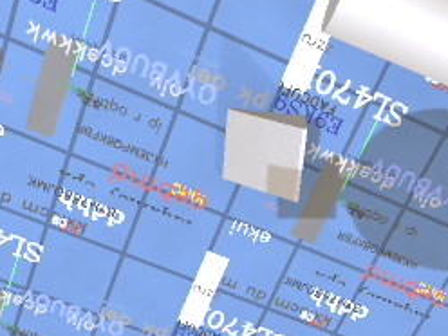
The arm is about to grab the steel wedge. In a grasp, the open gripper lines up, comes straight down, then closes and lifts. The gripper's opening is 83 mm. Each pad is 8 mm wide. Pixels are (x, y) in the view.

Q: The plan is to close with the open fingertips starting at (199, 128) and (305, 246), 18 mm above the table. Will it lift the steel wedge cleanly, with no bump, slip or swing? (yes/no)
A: no
